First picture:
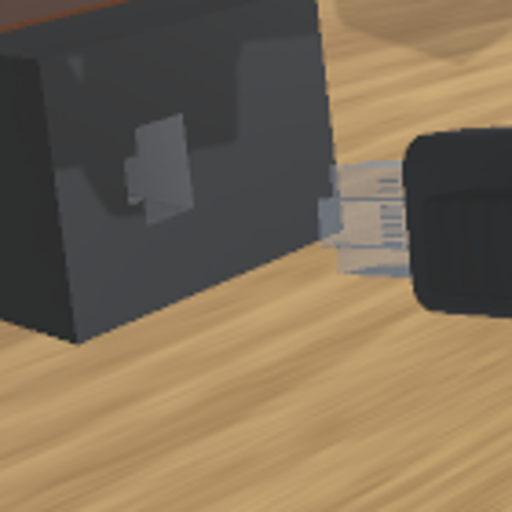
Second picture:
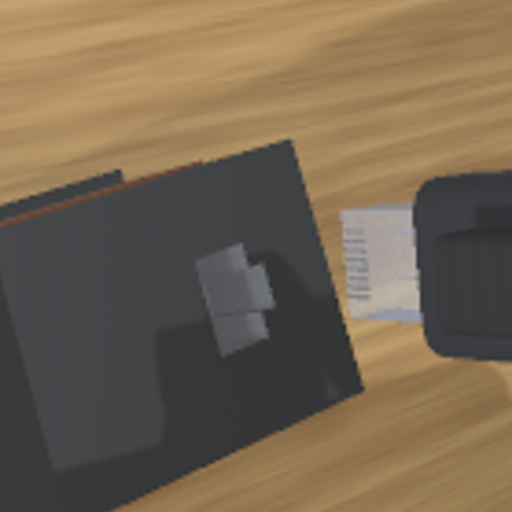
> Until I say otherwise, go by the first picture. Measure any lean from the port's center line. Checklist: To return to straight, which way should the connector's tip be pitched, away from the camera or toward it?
The tip should be pitched 5° toward the camera.

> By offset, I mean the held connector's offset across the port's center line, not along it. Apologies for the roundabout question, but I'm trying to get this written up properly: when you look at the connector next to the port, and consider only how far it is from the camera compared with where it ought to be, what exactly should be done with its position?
Move it closer to the camera

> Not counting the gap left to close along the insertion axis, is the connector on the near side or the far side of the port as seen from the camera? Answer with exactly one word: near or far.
far

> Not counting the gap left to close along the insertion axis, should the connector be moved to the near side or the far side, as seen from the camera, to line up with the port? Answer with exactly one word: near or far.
near

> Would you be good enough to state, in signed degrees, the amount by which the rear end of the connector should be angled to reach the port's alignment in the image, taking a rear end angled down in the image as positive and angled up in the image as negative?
+6°

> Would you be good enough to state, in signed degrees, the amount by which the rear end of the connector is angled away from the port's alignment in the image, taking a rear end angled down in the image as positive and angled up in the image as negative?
-6°

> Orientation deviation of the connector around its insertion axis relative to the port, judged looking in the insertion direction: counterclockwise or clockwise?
clockwise

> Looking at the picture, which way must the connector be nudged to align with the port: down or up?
Up

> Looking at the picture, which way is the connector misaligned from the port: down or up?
Down
